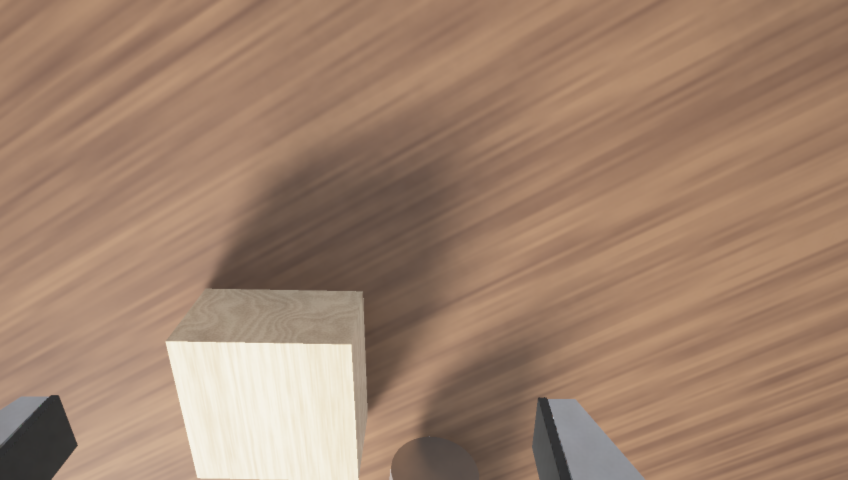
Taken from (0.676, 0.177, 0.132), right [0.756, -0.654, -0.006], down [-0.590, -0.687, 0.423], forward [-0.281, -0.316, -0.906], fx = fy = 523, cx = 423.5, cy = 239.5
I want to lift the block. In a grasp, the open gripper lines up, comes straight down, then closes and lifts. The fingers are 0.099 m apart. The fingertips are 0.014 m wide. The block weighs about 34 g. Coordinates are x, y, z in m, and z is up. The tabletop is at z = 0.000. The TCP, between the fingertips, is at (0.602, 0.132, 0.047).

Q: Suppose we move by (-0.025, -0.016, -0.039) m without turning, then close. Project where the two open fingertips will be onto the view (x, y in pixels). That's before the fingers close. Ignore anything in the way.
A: (149, 396) and (475, 397)

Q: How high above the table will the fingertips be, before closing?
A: 0.009 m

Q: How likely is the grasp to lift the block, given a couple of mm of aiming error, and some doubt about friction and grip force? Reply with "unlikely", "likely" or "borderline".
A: likely

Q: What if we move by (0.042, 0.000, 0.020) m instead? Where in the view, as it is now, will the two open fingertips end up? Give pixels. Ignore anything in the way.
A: (141, 381) and (775, 384)

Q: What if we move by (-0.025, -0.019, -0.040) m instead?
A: (159, 401) and (481, 402)
